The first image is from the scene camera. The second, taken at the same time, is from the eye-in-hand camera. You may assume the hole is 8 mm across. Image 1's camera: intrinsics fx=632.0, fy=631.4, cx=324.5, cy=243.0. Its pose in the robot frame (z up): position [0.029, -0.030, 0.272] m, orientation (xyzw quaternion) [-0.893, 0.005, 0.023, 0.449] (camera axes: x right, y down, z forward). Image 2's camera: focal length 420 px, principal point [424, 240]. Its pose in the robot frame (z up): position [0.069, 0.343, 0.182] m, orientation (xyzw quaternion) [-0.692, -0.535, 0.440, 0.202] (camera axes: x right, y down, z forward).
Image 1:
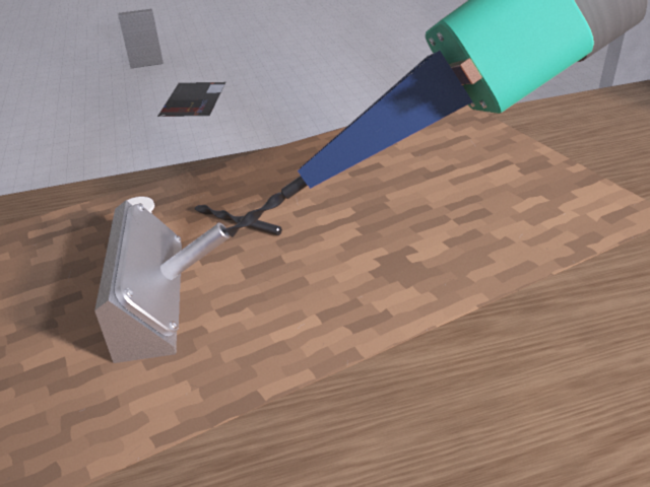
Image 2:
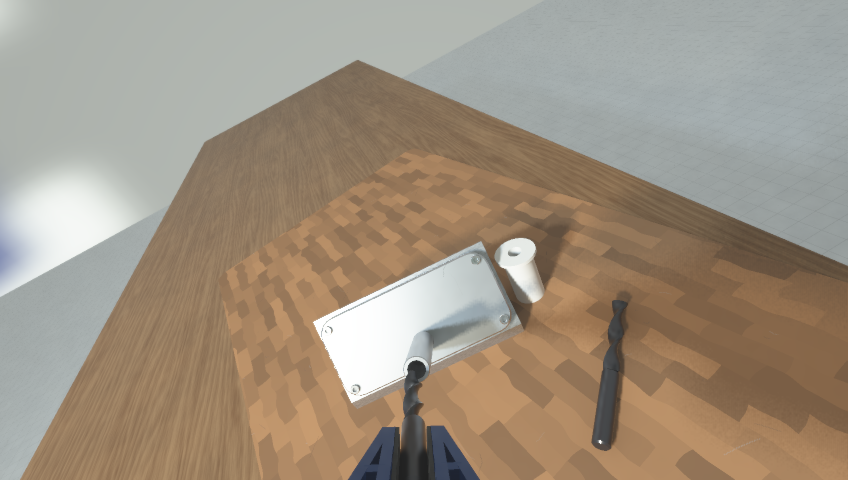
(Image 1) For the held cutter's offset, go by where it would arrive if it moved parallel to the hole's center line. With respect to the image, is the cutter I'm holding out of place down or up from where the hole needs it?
down
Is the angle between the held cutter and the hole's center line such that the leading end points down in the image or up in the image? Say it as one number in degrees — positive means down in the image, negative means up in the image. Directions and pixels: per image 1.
-1.2
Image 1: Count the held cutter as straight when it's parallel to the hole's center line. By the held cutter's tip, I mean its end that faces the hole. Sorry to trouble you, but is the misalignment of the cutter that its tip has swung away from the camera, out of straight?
No
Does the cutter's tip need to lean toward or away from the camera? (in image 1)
It needs to lean away from the camera.
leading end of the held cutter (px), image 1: [228, 233]
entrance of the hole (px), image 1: [224, 230]
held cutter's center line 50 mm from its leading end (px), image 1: [294, 187]
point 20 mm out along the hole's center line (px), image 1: [249, 211]
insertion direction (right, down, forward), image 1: [-0.80, 0.55, 0.25]
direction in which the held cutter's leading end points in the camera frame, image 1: [-0.82, 0.55, 0.16]
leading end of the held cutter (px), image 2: [413, 378]
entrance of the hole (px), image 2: [416, 369]
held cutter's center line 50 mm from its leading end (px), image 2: [413, 437]
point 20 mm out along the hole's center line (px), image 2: [412, 386]
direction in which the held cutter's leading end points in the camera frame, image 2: [-0.03, -0.03, 1.00]
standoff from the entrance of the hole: 2 mm
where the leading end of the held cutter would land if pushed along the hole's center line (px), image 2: [413, 376]
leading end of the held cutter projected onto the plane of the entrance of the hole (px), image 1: [226, 234]
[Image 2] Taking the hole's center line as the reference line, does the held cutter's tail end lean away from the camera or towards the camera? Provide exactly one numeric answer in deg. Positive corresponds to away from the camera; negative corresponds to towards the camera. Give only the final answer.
+0.3
